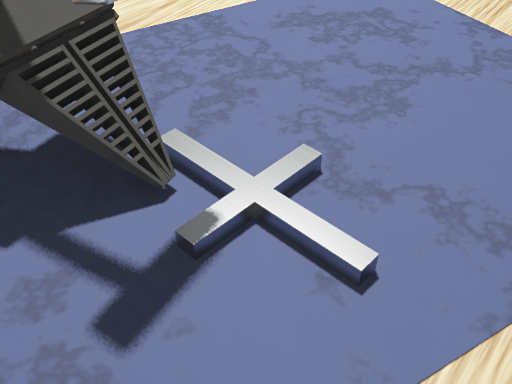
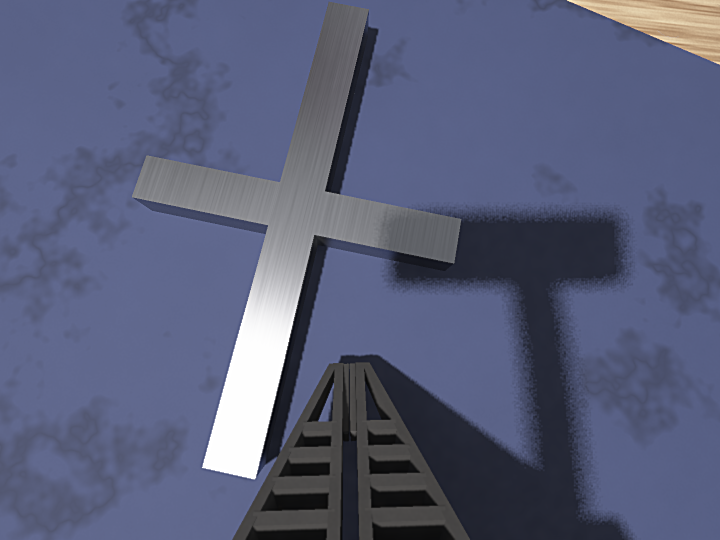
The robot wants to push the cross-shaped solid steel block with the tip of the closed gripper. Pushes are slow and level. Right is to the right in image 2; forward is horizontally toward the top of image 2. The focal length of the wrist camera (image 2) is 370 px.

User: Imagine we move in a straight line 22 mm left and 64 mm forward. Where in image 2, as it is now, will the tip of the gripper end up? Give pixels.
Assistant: (283, 169)

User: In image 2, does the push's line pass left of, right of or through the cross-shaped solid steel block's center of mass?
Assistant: Through it

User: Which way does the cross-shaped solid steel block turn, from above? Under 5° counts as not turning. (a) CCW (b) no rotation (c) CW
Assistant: b
